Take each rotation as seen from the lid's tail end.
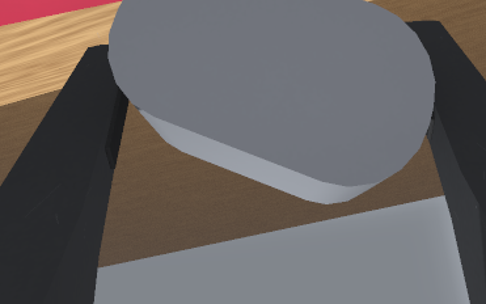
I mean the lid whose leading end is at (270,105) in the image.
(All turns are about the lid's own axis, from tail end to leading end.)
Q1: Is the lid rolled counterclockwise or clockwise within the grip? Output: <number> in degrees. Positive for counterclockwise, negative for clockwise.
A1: -24
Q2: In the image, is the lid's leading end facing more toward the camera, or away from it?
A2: Away
